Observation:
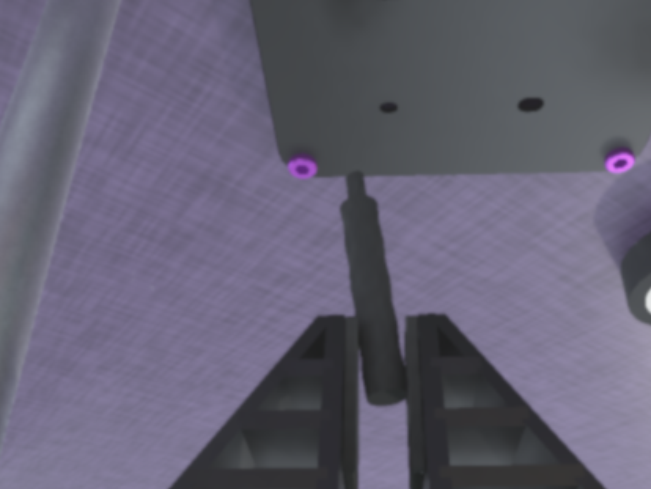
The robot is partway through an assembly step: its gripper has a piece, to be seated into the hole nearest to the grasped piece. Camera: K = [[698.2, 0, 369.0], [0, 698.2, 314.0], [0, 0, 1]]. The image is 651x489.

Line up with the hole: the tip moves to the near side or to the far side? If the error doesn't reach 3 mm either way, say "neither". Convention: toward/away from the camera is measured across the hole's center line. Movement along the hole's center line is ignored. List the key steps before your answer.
Tip at (354, 176), hole at (388, 107)
Gap along the axis ≈ 23.4 mm
Pushed straight in, it lands at (354, 94)
Its miss has a component of 13.8 px to the near side
Scale that way ≈ 3.54 px/mm
Offset = 13.8 / 3.54 = 3.9 mm
Answer: Far side

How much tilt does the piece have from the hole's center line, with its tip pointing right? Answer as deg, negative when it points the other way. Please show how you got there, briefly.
Tip at (354, 176)
30 mm back along its center line: (373, 304)
If it were straight, that would be at (353, 305)
The difference has a component of 20.1 px right
At about 5.64 px/mm, that's 20.1 / 5.64 = 3.6 mm
Its rear end leans asin(3.6 / 30) = 7° that way, so its tip points left
Answer: -7
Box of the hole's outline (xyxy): [379, 102, 397, 112]
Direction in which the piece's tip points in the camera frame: [-0.12, -0.86, 0.50]
